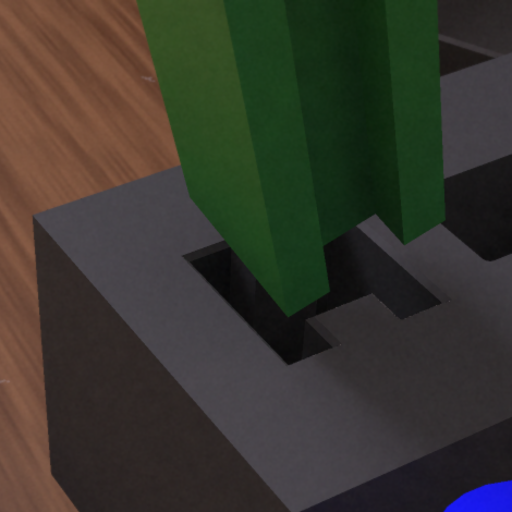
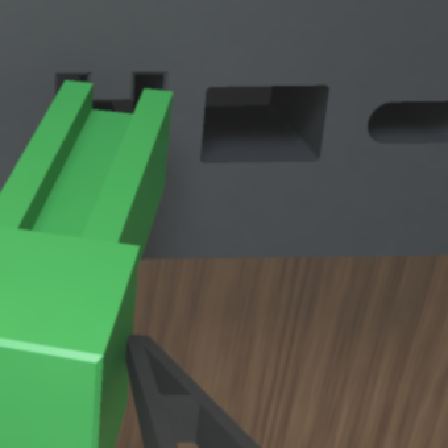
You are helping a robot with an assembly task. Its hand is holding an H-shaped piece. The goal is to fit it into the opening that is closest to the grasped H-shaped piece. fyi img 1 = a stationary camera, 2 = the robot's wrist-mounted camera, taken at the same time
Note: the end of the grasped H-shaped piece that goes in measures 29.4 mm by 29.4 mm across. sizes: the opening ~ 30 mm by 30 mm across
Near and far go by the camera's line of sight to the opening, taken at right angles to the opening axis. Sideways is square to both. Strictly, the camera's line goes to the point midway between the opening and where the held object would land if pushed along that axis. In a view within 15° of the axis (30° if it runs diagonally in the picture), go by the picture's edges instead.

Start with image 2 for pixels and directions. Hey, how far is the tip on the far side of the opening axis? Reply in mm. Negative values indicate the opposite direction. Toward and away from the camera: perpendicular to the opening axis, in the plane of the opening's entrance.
-2
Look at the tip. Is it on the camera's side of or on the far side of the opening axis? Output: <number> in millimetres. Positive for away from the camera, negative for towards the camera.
-2
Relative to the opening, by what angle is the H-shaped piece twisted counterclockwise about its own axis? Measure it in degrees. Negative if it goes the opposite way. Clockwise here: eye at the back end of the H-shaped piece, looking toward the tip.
-1
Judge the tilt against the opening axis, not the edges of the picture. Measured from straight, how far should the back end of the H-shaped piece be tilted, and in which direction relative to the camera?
2°, toward the camera
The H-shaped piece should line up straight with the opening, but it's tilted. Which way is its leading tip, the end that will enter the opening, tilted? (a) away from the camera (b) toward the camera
b
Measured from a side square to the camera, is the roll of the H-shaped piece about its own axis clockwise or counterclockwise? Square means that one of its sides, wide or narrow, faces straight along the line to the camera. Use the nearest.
Counterclockwise
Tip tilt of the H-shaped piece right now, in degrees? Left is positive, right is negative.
-19°
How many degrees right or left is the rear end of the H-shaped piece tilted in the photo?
19° left.
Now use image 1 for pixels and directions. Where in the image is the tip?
x=314, y=208
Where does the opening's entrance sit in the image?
x=314, y=277
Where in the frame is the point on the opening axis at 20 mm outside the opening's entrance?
x=323, y=176
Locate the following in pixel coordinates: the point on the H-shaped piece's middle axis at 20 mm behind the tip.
x=301, y=127
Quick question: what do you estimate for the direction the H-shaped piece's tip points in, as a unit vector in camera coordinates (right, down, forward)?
[0.19, 0.48, 0.86]
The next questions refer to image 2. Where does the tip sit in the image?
x=115, y=135
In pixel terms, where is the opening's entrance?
x=109, y=127
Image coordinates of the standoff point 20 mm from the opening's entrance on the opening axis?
x=117, y=149
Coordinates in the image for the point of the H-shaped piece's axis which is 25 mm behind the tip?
x=96, y=178
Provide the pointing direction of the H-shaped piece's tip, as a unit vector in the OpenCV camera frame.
[0.29, -0.57, 0.77]
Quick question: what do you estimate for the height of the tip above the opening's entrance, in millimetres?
13
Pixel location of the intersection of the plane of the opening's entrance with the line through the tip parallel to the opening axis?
x=110, y=121
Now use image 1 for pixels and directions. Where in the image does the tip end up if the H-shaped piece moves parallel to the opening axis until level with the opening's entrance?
x=309, y=271
